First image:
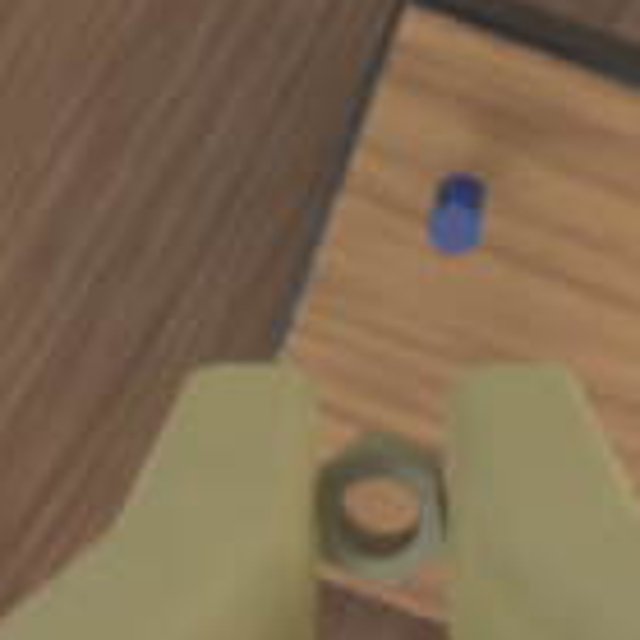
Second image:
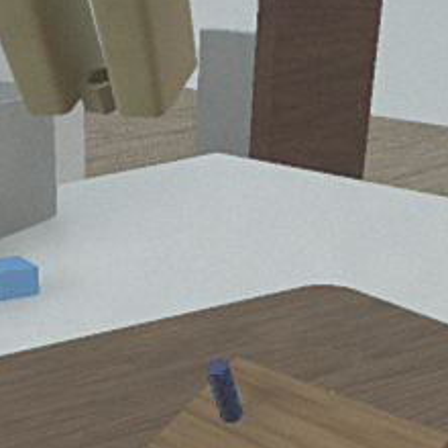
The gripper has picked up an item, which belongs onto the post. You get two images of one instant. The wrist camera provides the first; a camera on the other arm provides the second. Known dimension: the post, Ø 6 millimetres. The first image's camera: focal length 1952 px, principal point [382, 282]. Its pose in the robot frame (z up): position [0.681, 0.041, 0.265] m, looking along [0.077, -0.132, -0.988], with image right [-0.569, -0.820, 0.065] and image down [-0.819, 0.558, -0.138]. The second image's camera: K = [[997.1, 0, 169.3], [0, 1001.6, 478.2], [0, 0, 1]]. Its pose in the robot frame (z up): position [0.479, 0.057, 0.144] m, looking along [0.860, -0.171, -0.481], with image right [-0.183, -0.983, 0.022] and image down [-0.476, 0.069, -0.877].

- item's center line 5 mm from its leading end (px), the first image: [376, 519]
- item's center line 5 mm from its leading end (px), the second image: [103, 75]
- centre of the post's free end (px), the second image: [216, 365]
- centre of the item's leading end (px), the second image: [112, 100]
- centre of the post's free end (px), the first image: [453, 230]
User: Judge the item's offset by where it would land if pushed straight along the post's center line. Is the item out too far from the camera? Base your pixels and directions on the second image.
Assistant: No
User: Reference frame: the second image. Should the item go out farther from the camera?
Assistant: Yes
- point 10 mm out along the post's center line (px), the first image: [449, 252]
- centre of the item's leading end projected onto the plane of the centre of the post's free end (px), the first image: [435, 264]
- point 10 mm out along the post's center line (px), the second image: [206, 334]
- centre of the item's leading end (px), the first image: [383, 494]
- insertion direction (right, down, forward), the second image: [0.27, 0.66, 0.70]
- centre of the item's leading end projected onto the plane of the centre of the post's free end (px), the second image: [203, 376]
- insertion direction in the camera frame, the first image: [0.08, -0.25, 0.96]
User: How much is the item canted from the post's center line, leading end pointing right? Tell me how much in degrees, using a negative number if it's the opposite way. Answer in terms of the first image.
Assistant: 2
